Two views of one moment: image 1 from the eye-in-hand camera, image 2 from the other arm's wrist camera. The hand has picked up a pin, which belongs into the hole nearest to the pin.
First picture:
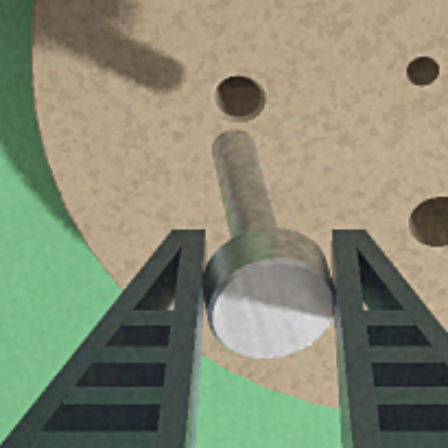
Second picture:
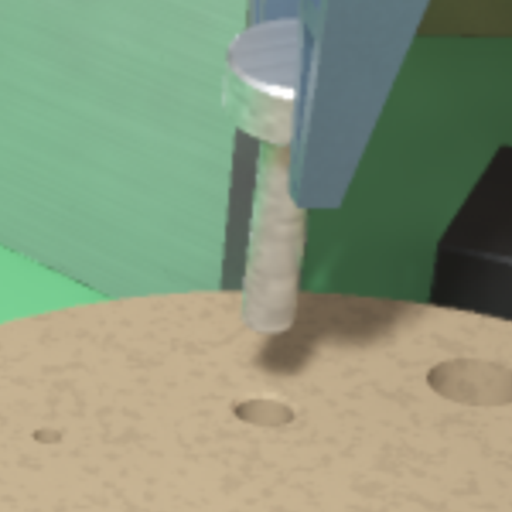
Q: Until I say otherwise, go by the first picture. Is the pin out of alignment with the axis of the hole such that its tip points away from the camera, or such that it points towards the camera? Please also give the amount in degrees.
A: Towards, 1°

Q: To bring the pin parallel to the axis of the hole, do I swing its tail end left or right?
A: Left

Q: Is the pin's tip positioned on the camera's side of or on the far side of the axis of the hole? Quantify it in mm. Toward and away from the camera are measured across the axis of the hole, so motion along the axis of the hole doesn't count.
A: Far side, 1 mm
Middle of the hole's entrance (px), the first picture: (237, 98)
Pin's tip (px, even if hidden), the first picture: (233, 145)
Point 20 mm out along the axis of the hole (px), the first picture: (235, 180)
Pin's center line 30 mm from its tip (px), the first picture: (268, 291)
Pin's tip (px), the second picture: (266, 322)
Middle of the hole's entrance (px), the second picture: (265, 408)
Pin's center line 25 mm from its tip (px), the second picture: (291, 127)
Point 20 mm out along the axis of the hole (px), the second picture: (283, 246)
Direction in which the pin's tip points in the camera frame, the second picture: [0.02, 0.72, 0.69]
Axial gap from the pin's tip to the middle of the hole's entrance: 11 mm
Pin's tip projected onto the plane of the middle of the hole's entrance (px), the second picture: (257, 406)
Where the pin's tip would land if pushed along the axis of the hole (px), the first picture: (234, 103)
